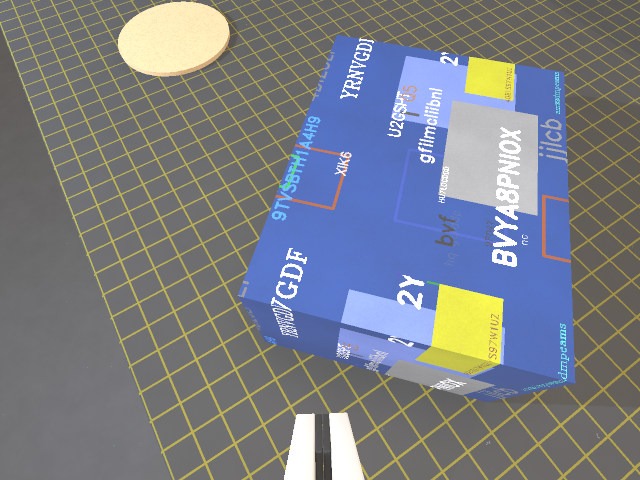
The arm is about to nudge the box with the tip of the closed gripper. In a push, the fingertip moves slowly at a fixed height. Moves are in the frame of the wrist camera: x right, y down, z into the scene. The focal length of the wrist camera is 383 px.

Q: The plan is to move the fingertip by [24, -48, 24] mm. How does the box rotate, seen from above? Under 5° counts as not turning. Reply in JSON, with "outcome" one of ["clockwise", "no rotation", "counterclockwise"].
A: {"outcome": "no rotation"}

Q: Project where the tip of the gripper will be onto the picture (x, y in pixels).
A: [379, 285]

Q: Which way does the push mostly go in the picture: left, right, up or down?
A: up

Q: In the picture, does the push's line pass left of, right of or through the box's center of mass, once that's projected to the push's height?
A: Through it

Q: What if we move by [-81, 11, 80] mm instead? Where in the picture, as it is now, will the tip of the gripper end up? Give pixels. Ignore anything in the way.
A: [179, 377]
